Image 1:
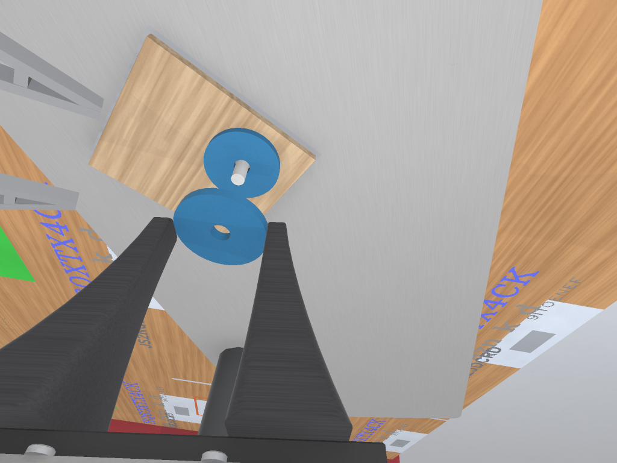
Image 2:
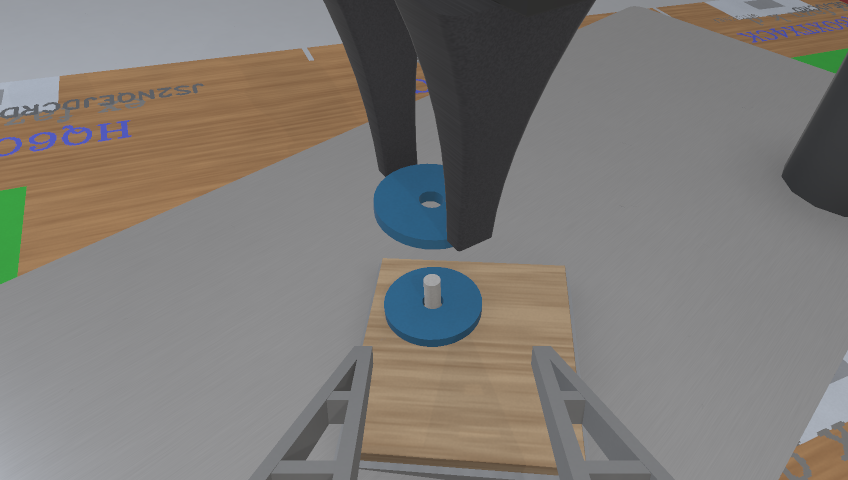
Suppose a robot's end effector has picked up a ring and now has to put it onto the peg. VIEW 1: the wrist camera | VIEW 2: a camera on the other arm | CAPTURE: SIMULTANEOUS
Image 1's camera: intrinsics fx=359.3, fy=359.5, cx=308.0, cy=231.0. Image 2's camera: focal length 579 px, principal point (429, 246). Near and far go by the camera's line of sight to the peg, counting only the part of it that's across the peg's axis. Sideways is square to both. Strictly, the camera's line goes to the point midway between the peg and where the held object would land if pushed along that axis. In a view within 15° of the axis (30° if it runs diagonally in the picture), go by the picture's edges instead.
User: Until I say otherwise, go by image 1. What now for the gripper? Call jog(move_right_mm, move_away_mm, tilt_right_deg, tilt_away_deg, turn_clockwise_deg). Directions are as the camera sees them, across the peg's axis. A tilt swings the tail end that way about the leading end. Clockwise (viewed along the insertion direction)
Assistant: jog(-0.1, -0.7, 5, -4, 0)
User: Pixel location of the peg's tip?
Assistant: (237, 179)
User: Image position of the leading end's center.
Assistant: (223, 225)
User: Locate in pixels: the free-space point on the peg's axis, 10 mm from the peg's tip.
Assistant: (233, 191)
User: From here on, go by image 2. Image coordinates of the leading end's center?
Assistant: (430, 209)
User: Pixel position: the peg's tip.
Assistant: (431, 280)
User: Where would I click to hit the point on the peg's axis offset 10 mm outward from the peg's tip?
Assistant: (430, 260)
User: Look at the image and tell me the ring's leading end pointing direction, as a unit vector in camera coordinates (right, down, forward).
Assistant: [-0.04, 0.70, 0.72]
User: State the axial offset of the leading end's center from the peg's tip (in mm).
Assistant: 32.5 mm
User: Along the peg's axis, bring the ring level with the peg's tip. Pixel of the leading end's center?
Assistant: (433, 279)
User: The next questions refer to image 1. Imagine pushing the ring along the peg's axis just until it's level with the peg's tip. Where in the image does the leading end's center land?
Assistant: (237, 181)
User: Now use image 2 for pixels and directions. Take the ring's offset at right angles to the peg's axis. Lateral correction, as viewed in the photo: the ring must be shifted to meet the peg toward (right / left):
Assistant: Left
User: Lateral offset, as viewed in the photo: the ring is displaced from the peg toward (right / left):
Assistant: Right
